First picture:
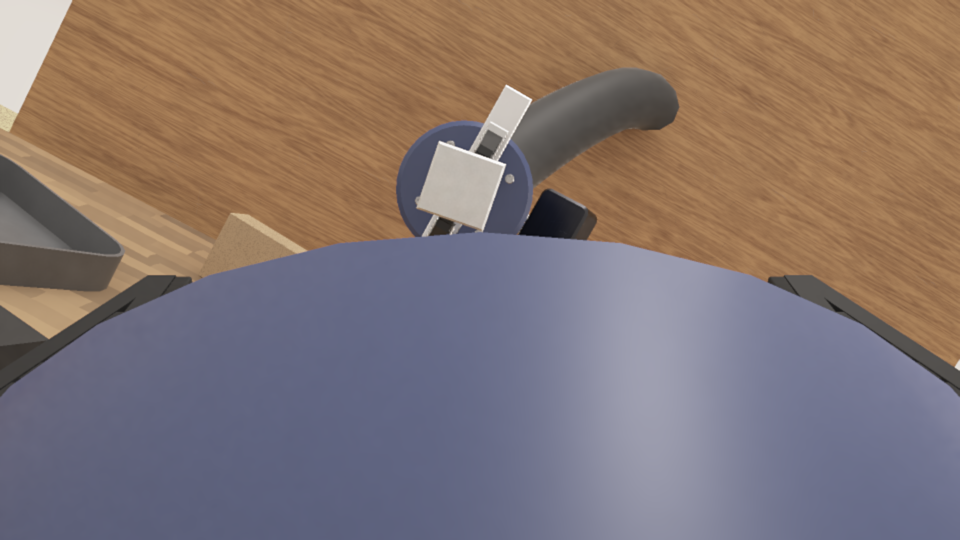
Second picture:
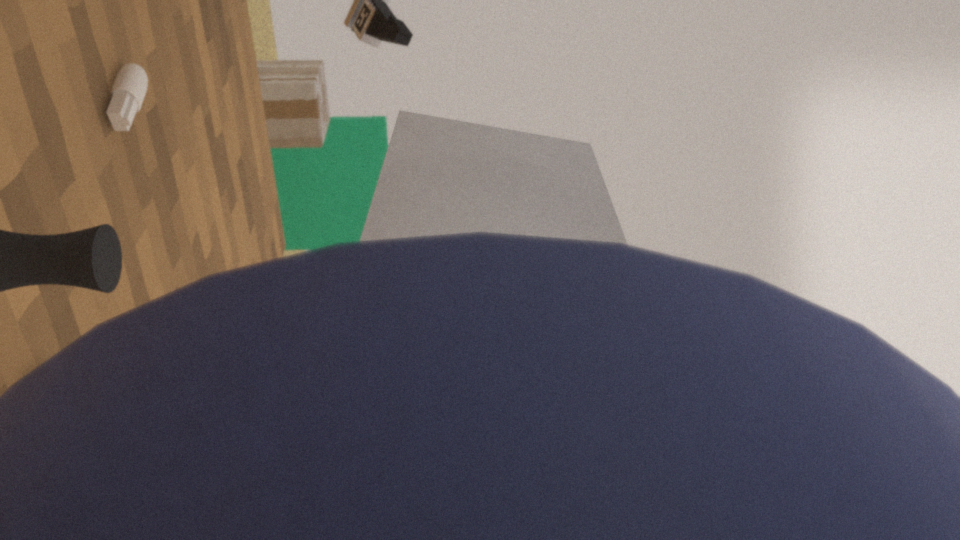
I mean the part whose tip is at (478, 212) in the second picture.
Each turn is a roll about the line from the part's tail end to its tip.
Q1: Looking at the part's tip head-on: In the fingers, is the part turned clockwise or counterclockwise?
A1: Counterclockwise
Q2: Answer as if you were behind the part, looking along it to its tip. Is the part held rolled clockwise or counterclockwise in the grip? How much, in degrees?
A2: 10 degrees clockwise
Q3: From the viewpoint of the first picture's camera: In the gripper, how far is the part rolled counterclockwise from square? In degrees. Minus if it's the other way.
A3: 10
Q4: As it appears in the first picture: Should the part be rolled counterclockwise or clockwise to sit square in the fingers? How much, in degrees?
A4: 10 degrees clockwise
